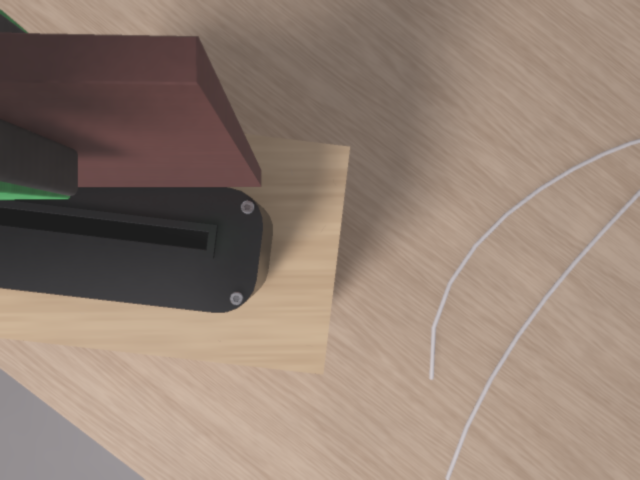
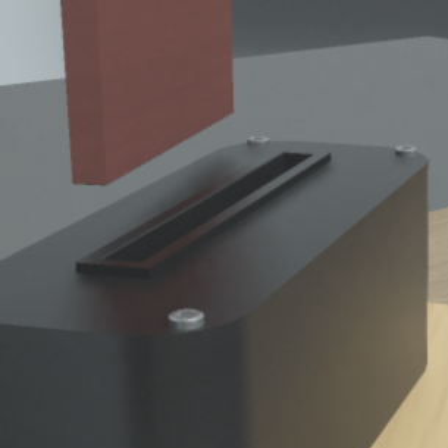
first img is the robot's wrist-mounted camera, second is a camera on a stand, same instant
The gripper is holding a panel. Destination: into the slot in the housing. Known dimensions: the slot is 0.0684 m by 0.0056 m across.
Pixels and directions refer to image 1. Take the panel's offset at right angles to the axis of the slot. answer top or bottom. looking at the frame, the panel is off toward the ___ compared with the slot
top
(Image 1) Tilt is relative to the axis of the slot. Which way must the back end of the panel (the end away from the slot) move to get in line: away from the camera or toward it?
Away from the camera
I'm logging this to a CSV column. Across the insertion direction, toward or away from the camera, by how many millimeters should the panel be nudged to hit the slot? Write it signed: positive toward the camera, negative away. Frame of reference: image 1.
-13.6
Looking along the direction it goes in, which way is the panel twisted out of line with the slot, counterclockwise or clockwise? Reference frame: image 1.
It's twisted 7° counterclockwise out of line.
